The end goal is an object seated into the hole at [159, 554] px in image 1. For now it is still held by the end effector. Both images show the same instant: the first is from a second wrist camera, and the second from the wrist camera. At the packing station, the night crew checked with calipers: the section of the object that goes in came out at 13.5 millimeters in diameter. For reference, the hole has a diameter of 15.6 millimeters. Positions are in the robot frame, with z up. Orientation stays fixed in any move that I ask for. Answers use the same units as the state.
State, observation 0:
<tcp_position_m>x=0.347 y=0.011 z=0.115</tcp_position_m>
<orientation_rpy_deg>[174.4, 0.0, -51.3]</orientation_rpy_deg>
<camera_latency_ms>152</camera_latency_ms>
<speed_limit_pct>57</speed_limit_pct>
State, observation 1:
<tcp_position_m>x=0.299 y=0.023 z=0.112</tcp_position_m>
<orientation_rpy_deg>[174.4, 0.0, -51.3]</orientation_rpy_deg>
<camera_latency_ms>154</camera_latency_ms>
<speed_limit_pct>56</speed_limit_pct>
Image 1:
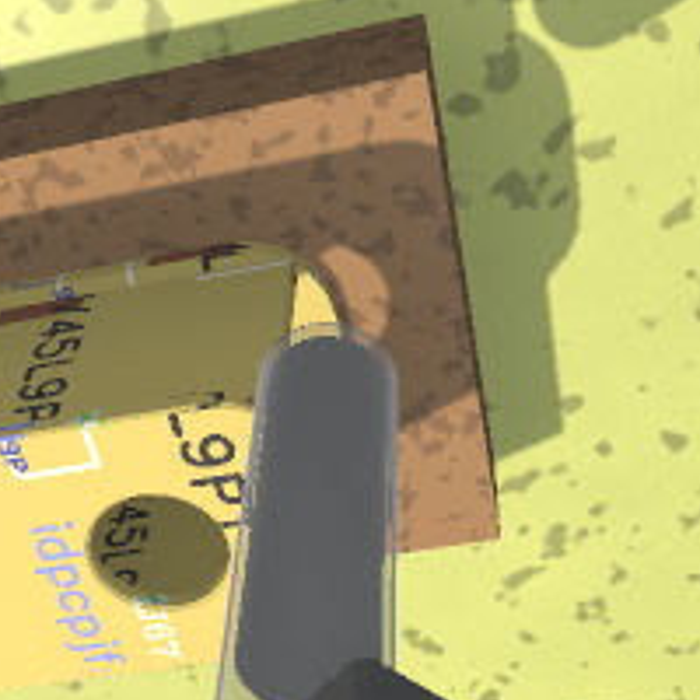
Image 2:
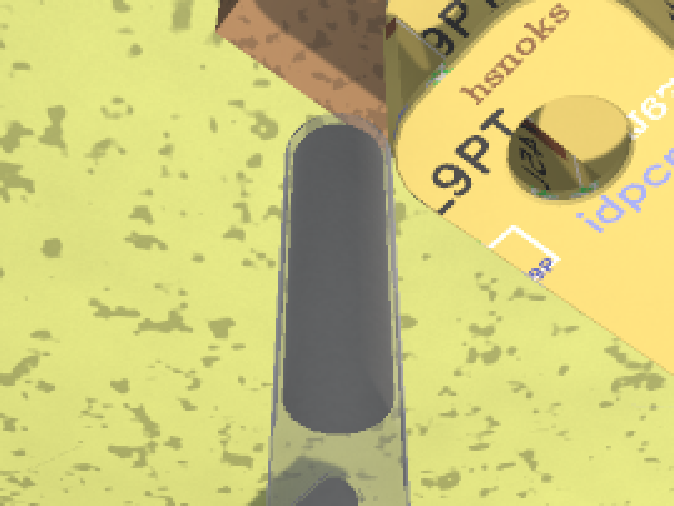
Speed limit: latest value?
56%
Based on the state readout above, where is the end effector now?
x=0.299 y=0.023 z=0.112
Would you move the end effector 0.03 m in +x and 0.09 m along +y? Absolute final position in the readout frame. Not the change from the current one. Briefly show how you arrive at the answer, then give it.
Now at x=0.299 y=0.023 z=0.112
Move by x=0.030 y=0.090 z=0.000
x: 0.299 + 0.030 = 0.329
y: 0.023 + 0.090 = 0.113
z: 0.112 + 0.000 = 0.112
=> x=0.329 y=0.113 z=0.112
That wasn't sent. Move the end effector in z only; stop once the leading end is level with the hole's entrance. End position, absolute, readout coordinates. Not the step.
x=0.299 y=0.023 z=0.112
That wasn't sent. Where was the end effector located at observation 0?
x=0.347 y=0.011 z=0.115
